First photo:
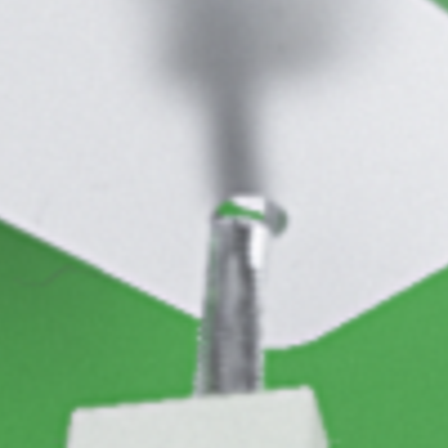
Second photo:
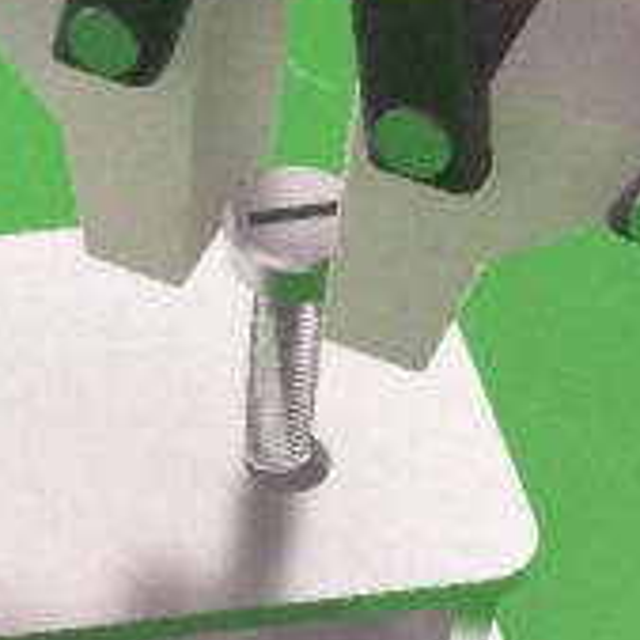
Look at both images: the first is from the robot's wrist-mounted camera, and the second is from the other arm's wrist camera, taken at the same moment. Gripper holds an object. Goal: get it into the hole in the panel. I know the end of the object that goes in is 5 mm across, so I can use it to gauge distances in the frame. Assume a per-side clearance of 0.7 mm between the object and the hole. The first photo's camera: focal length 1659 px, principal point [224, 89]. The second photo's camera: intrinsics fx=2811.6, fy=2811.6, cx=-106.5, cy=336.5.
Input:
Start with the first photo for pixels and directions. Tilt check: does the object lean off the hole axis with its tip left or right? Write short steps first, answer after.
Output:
Tip at [239, 233]
10 mm back along its center line: [231, 343]
If it were straight, that would be at [240, 343]
The difference has a component of 9.1 px left
At about 13.52 px/mm, that's 9.1 / 13.52 = 0.7 mm
Its back end leans asin(0.7 / 10) = 4° that way, so its tip points right
Answer: right
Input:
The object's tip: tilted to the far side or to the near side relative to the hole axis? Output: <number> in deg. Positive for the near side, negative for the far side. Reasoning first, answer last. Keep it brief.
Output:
Tip at [239, 233]
10 mm back along its center line: [231, 343]
If it were straight, that would be at [240, 343]
The difference has a component of 0.9 px to the far side
At about 7.35 px/mm, that's 0.9 / 7.35 = 0.1 mm
Its back end leans asin(0.1 / 10) = 1° that way, so its tip points to the near side
Answer: 1
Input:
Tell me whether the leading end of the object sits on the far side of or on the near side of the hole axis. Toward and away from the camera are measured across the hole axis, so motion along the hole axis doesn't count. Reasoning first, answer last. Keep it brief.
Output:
The first photo: tip at [239, 233], hole at [248, 221]
The second photo: tip at [276, 446], hole at [287, 460]
Let g be the gap along the axis, d the offset away from the first photo's camera, and s the offset to the right in the first photo
s ≈ -0.7 mm
In the first photo it looks 0.9 mm out along the axis: 0.8 g + 0.6 d = 0.9
In the second photo it looks -0.9 mm across the axis (right is positive): 0.89 d + 0.46 s = -0.9
Solving: g = 1.6 mm, d = -0.6 mm
Answer: near side
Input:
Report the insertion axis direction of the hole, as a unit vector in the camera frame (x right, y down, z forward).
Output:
[0.00, -0.75, 0.66]
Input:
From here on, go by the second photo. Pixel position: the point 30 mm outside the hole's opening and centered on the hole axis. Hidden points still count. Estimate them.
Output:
[328, 147]
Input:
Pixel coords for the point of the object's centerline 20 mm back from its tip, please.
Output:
[293, 256]
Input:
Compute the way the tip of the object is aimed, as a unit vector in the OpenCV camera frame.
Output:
[0.04, 0.66, 0.75]
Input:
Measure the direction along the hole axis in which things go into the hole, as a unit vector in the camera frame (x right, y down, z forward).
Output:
[0.01, 0.70, 0.71]
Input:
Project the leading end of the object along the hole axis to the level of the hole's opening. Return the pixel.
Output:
[274, 462]
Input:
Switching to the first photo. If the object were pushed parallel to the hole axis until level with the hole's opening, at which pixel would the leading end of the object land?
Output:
[239, 216]
